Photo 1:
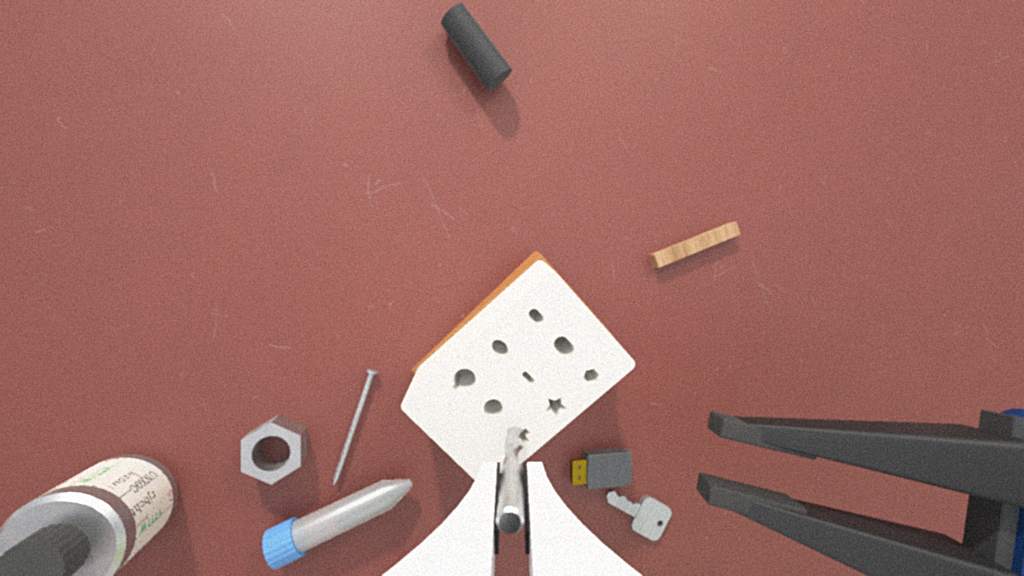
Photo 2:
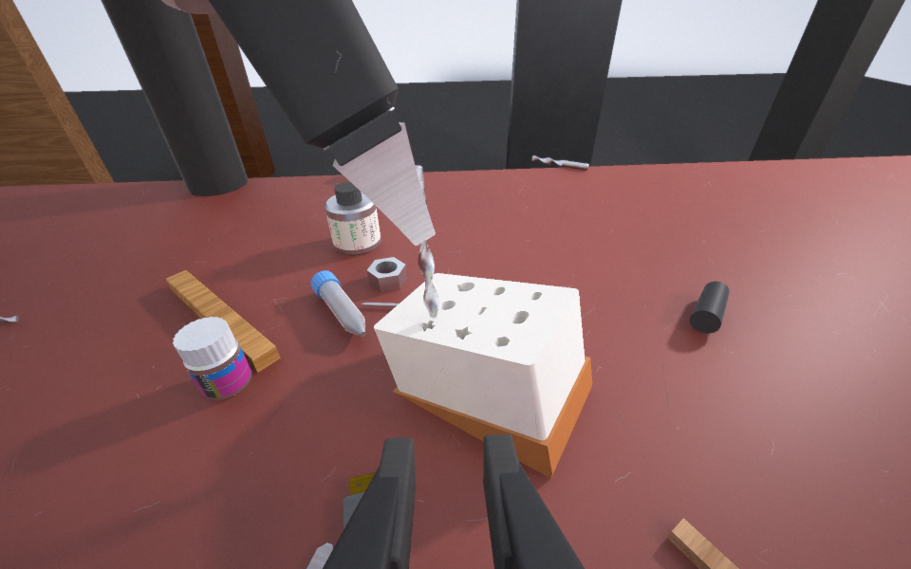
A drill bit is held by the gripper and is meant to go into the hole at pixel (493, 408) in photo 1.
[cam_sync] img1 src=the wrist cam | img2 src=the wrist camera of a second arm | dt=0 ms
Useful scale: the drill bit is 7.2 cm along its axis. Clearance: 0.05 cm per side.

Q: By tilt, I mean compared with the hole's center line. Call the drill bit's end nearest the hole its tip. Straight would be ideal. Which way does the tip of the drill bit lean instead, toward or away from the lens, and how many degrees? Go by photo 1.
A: Away from the lens, 9°
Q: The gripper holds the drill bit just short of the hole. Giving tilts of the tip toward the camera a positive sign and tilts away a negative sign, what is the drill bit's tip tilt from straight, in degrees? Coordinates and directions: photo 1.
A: -9°
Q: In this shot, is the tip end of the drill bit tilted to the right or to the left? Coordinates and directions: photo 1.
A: It's tilted to the right.
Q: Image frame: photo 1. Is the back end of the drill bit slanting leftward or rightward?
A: It slants leftward.
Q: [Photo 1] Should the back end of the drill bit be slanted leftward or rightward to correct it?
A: It should be slanted rightward.
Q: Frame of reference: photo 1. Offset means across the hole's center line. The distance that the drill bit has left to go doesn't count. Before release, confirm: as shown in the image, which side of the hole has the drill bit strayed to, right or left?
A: Right
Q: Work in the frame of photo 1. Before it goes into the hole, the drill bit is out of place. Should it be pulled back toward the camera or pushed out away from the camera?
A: Pulled back
